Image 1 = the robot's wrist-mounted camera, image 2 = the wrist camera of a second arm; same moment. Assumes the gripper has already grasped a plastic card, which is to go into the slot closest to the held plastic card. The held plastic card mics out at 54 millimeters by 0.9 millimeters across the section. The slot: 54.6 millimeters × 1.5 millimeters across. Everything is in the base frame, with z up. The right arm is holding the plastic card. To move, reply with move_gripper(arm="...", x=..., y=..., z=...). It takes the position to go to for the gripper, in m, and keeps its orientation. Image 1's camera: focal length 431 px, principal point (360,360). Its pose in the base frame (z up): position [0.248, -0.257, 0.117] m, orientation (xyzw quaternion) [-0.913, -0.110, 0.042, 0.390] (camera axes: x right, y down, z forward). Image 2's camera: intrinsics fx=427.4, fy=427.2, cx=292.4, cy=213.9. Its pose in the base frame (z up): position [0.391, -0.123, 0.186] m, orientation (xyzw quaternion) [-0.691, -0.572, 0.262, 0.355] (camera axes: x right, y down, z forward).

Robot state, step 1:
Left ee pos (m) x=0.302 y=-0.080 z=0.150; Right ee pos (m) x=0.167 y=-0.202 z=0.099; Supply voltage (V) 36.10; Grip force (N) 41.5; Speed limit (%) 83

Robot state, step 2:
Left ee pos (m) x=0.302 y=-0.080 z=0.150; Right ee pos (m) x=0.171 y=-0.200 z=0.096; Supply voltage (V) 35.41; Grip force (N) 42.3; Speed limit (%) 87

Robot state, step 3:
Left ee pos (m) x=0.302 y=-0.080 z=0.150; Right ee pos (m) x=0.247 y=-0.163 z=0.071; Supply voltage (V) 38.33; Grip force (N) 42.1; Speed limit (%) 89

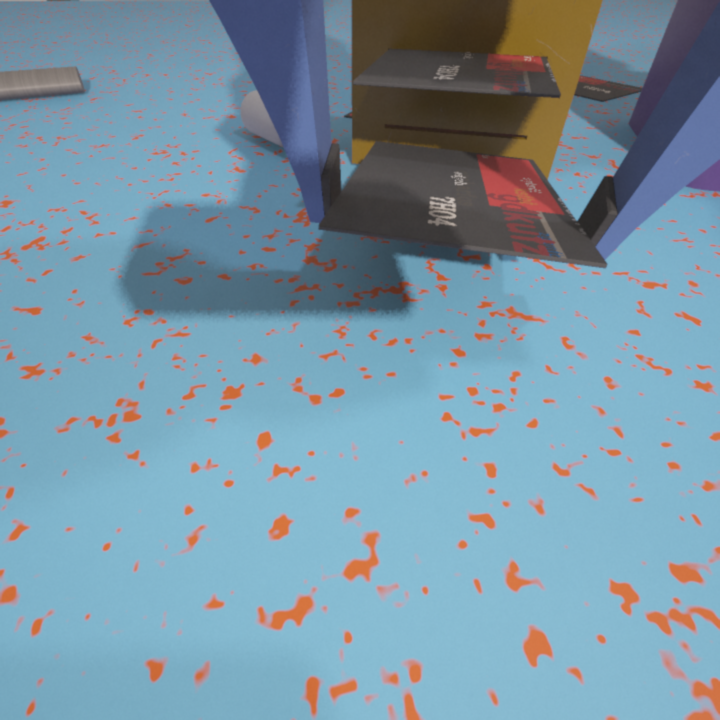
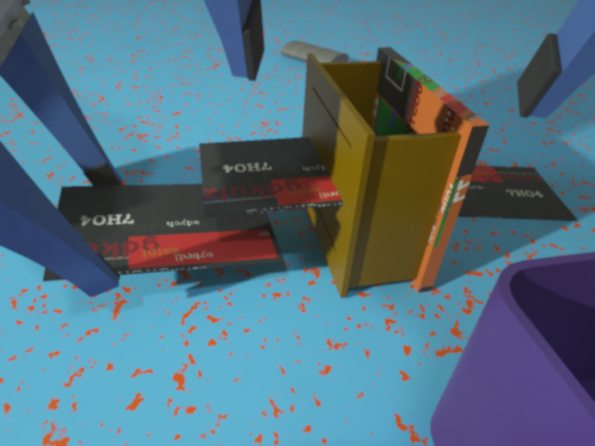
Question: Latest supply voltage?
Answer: 38.33 V
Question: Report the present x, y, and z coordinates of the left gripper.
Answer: x=0.302 y=-0.080 z=0.150
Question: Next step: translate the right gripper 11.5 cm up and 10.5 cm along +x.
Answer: move_gripper(arm="right", x=0.352, y=-0.163, z=0.186)
